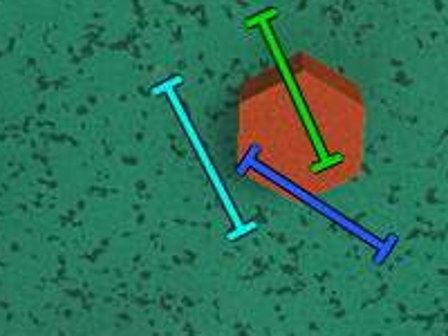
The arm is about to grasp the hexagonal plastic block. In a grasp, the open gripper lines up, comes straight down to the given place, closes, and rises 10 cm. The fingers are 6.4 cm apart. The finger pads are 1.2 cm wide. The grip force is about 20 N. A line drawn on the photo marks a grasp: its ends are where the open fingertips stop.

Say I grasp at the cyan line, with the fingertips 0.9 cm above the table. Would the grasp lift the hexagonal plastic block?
No.
